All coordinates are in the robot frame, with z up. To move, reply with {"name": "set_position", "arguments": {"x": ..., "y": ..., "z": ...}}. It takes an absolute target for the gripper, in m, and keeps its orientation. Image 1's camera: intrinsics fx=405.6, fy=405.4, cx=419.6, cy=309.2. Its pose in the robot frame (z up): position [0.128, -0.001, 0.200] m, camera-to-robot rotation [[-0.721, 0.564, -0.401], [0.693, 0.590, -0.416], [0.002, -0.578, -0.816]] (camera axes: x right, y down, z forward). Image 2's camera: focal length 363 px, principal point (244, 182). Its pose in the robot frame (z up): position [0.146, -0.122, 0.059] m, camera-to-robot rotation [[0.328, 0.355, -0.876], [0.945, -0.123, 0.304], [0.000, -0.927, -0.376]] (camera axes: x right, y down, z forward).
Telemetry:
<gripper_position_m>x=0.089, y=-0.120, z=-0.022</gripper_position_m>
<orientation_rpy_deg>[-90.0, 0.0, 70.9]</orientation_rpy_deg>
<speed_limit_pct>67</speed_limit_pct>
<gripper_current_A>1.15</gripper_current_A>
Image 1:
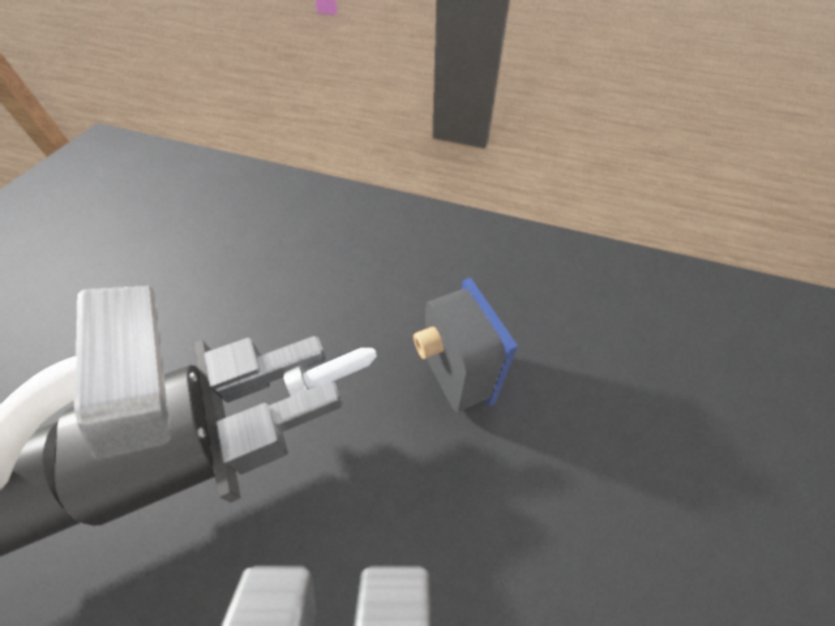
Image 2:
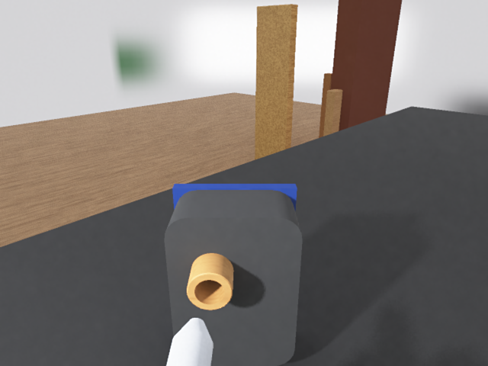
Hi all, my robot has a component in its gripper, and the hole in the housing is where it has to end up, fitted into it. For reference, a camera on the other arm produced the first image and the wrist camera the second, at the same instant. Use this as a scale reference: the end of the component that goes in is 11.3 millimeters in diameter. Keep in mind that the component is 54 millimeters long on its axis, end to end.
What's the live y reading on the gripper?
-0.120 m

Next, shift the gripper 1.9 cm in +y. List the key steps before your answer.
Now at x=0.089, y=-0.120, z=-0.022
Move by x=0.000, y=0.019, z=0.000
x: 0.089 + 0.000 = 0.089
y: -0.120 + 0.019 = -0.101
z: -0.022 + 0.000 = -0.022
Answer: {"name": "set_position", "arguments": {"x": 0.089, "y": -0.101, "z": -0.022}}
